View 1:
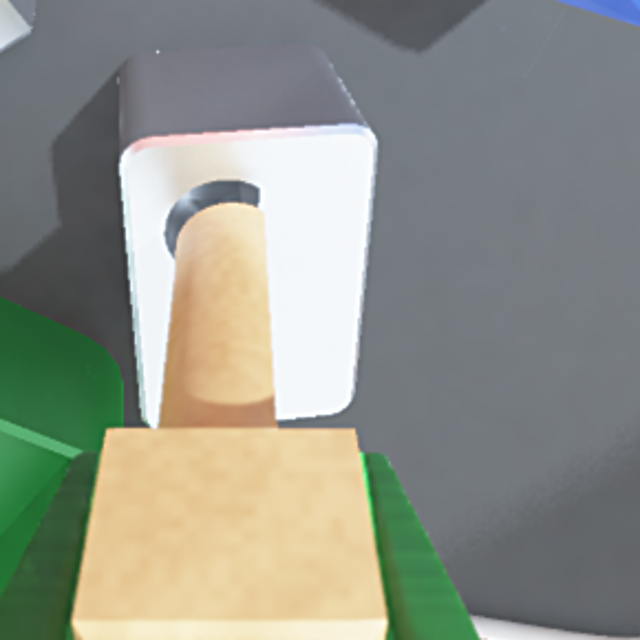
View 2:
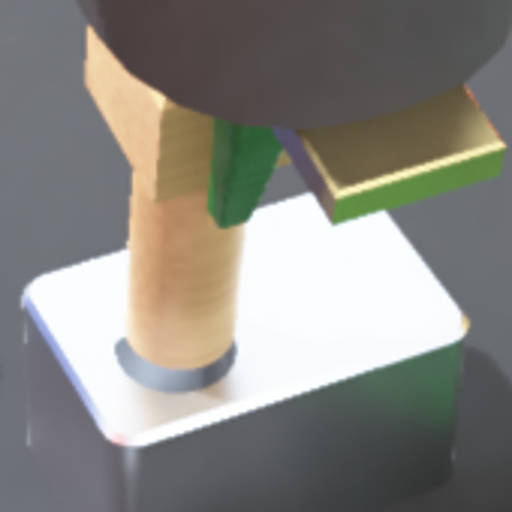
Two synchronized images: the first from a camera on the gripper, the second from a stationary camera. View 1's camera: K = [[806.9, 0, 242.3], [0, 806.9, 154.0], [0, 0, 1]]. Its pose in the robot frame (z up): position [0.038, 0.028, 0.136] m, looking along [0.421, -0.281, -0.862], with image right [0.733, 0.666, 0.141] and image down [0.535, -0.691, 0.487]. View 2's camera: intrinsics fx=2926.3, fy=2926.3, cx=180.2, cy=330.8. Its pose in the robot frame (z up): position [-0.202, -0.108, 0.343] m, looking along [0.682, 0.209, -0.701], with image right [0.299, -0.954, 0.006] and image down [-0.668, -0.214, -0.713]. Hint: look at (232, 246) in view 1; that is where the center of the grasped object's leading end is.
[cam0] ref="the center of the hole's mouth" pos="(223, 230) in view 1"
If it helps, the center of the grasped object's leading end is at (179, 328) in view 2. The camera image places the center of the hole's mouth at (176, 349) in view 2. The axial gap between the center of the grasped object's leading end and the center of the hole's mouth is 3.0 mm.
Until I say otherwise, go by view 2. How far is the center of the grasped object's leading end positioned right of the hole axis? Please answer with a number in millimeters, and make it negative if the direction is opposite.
0.5

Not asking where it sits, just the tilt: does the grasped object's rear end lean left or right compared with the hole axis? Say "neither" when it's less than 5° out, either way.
neither

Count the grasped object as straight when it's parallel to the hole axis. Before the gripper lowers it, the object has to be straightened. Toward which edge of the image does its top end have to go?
Left

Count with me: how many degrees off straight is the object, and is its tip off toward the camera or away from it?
7 degrees, away from the camera.
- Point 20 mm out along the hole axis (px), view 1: (241, 315)
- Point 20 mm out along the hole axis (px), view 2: (176, 251)
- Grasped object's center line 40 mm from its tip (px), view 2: (195, 149)
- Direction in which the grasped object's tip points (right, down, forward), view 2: [-0.06, 0.62, 0.78]
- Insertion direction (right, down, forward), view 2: [-0.01, 0.71, 0.70]
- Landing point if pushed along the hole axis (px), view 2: (179, 343)
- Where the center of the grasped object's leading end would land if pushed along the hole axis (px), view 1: (229, 235)
